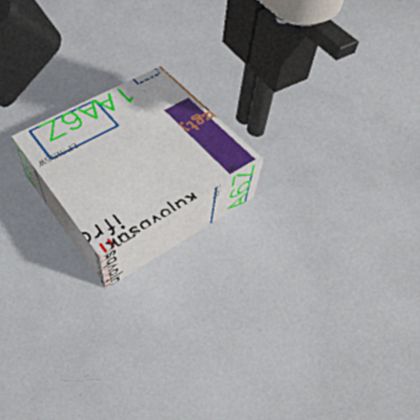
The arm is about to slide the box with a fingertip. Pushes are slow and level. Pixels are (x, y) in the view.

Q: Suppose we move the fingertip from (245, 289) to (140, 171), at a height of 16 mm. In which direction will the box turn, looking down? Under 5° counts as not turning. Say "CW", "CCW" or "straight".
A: straight
